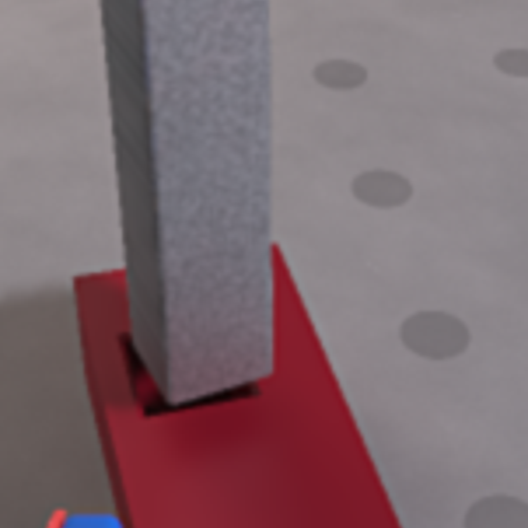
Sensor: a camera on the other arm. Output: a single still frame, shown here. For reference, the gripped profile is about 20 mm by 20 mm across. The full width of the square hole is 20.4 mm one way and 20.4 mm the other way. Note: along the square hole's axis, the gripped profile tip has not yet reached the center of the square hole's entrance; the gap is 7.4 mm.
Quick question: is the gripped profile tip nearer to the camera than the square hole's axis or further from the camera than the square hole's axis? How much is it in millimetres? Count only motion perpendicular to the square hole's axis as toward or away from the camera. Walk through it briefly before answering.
Tip at (201, 355), square hole at (187, 364)
Gap along the axis ≈ 7.4 mm
Pushed straight in, it lands at (202, 384)
Its miss has a component of 20.9 px nearer to the camera
Scale that way ≈ 3.87 px/mm
Offset = 20.9 / 3.87 = 5.4 mm
Answer: nearer, 5.4 mm
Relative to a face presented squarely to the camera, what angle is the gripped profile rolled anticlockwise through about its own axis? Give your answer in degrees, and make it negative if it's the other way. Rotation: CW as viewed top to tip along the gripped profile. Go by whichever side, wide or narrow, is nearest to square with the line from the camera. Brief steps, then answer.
Across its tip, its midline runs from (149, 371) to (252, 341)
Square to the camera, that would run from (145, 359) to (257, 352)
So it's rolled about 20° anticlockwise
Answer: +20
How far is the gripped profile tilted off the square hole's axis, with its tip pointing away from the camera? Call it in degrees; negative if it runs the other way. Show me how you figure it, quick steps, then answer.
Tip at (201, 355)
50 mm back along its center line: (188, 109)
If it were straight, that would be at (194, 124)
The difference has a component of 16.3 px further from the camera
At about 3.68 px/mm, that's 16.3 / 3.68 = 4.4 mm
Its top leans asin(4.4 / 50) = 5° that way, so its tip points nearer to the camera
Answer: -5
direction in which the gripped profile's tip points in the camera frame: [-0.03, 0.79, 0.61]
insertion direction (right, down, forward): [-0.05, 0.73, 0.68]
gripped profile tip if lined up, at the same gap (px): (186, 335)
